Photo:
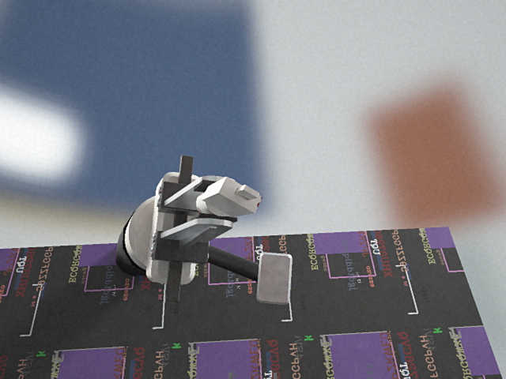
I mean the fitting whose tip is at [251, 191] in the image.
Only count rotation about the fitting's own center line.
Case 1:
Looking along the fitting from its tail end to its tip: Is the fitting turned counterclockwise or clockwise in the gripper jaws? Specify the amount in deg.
21° counterclockwise

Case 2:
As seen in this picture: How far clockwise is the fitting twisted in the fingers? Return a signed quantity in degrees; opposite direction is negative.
21

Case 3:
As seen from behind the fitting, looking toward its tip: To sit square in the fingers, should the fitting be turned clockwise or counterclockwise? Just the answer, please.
Clockwise

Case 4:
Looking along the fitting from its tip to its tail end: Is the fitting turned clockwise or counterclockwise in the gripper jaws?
Clockwise
